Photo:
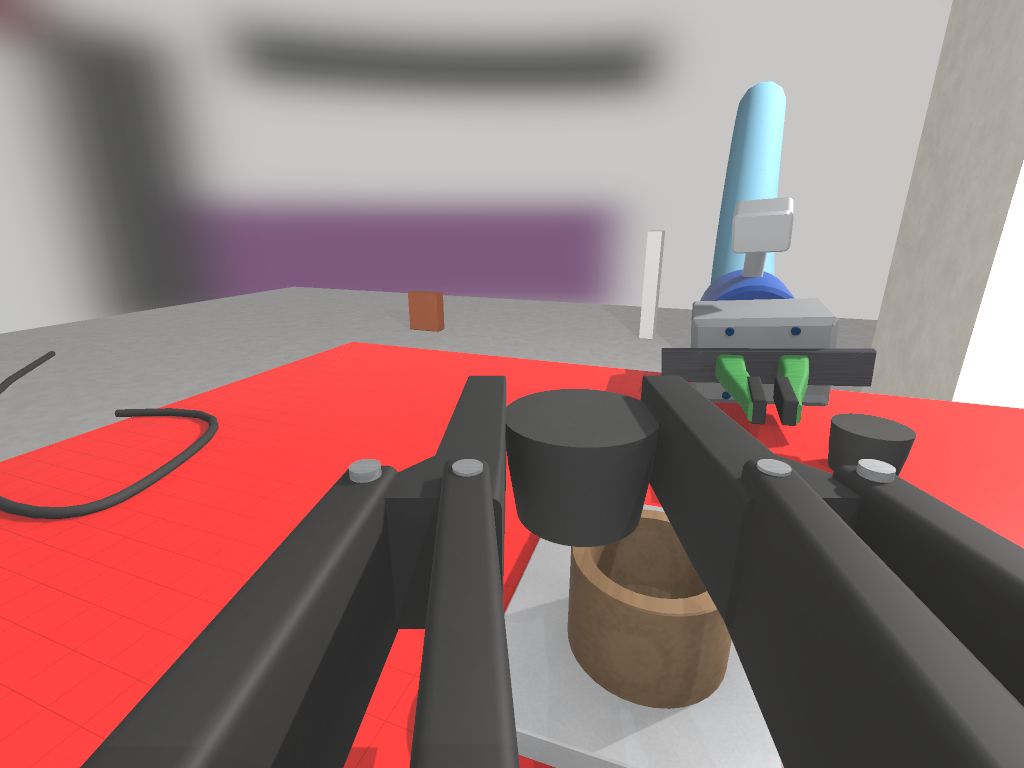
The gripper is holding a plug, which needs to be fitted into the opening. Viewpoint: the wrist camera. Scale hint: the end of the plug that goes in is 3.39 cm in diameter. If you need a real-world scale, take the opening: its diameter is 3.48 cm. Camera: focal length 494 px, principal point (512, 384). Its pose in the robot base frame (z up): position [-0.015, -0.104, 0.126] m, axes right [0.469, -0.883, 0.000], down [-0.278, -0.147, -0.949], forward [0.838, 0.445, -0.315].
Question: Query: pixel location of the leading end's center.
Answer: (577, 508)

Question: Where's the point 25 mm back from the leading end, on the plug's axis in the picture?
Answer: (580, 415)

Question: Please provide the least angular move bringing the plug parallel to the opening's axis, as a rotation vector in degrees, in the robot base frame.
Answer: [1, 1, 0]

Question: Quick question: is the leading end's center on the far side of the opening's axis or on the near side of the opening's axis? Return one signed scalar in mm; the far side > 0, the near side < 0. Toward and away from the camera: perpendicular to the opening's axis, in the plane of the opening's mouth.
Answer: -13.7

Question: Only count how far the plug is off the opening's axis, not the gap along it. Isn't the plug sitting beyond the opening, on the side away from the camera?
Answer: No

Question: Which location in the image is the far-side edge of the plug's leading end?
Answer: (584, 479)

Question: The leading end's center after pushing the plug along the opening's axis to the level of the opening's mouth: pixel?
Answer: (574, 574)

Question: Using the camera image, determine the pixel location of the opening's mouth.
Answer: (653, 553)

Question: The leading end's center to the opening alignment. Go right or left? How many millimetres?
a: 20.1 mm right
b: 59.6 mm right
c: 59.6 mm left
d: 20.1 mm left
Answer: a

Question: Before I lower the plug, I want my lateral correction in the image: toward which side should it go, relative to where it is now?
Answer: The right.

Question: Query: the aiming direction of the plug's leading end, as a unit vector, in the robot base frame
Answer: [0.01, -0.02, -1.00]

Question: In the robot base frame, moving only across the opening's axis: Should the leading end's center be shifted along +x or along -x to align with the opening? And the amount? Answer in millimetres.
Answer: +x, 18.2 mm

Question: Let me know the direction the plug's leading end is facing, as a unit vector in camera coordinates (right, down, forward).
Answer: [0.02, 0.95, 0.32]

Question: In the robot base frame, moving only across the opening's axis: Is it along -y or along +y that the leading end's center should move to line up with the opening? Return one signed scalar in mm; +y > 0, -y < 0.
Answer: -16.2

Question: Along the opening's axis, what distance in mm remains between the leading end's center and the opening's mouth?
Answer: 19.5 mm

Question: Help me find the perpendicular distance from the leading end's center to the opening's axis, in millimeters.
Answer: 24.4 mm
